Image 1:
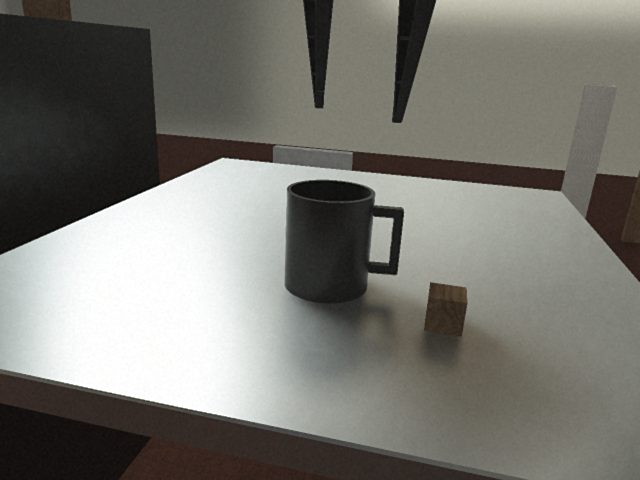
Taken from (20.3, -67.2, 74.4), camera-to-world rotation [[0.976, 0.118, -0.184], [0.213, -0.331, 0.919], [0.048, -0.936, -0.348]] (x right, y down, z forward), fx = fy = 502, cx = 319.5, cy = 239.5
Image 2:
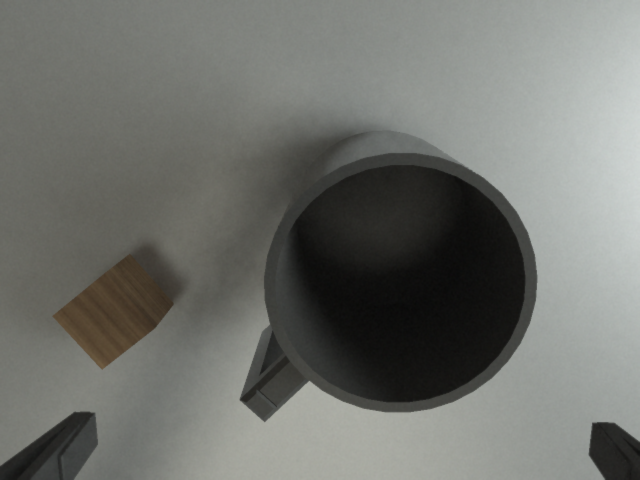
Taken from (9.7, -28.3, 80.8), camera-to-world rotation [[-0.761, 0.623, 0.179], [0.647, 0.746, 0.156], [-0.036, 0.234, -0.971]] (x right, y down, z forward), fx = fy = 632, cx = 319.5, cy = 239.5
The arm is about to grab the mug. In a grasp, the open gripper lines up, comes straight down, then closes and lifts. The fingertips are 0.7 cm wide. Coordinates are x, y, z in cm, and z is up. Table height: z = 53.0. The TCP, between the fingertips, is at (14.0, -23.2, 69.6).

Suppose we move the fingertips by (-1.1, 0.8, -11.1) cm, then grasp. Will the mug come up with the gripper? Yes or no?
Yes

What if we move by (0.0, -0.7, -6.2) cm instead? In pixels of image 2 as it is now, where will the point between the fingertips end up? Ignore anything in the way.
(325, 302)
